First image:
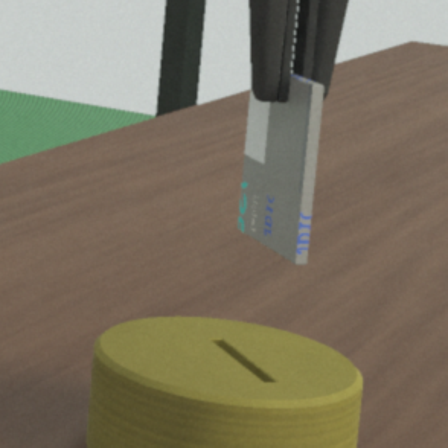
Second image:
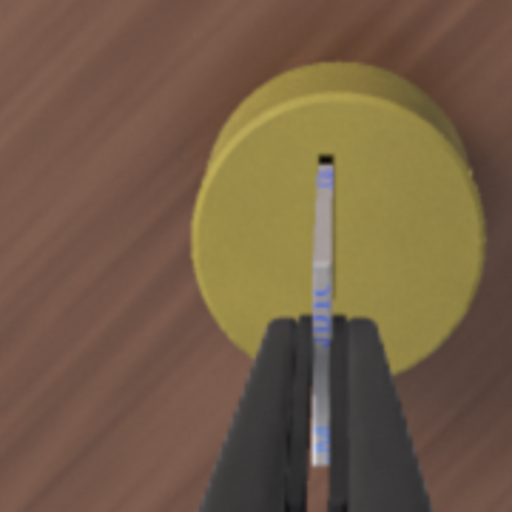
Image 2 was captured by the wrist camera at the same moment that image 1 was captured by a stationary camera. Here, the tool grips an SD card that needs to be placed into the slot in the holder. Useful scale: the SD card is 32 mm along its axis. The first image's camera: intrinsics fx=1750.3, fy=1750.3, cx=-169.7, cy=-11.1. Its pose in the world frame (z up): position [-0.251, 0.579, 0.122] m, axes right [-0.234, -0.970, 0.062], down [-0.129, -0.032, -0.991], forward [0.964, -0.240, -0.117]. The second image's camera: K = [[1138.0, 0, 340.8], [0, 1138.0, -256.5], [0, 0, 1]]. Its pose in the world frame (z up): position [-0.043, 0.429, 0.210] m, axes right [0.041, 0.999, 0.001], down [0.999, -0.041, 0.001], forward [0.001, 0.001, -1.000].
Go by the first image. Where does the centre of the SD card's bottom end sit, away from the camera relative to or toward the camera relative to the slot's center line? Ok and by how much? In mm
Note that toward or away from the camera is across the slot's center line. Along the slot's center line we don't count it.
Toward, 7 mm

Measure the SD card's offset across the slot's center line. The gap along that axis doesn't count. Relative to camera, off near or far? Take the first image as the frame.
Near

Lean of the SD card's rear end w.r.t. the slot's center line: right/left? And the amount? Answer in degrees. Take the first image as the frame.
0 deg

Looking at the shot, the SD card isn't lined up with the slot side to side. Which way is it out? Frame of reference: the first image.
Right

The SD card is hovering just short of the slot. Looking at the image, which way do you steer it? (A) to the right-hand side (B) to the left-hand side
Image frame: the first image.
B

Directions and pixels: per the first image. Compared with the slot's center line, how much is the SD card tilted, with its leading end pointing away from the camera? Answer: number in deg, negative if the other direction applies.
0

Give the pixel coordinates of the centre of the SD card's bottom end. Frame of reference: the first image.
(270, 246)

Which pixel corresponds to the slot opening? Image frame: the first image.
(242, 359)

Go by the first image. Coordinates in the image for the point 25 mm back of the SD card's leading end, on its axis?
(283, 111)

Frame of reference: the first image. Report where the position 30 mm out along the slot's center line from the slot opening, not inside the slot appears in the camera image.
(257, 203)

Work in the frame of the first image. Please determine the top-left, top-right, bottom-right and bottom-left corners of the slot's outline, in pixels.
(209, 338), (221, 338), (277, 382), (264, 382)

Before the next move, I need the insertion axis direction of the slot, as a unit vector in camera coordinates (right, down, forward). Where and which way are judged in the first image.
[-0.06, 0.99, 0.12]

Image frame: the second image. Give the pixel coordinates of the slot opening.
(326, 228)

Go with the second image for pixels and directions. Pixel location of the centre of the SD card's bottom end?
(325, 245)

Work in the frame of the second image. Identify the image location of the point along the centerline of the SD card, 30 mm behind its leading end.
(322, 356)

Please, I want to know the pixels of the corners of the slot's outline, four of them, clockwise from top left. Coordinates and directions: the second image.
(318, 155), (333, 155), (333, 301), (318, 301)

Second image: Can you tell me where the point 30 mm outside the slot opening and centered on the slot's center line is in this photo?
(323, 318)

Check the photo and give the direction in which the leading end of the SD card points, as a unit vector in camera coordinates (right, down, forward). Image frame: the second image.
[0.00, 0.00, 1.00]

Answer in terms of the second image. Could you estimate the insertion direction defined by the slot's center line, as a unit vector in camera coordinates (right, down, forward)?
[0.00, 0.00, 1.00]

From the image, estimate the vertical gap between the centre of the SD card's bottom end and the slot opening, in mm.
24 mm

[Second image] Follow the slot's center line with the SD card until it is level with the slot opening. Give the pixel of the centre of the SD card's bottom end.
(327, 183)

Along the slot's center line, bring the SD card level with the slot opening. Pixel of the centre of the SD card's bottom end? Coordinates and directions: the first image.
(258, 373)

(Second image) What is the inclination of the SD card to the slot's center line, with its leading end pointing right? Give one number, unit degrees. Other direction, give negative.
0
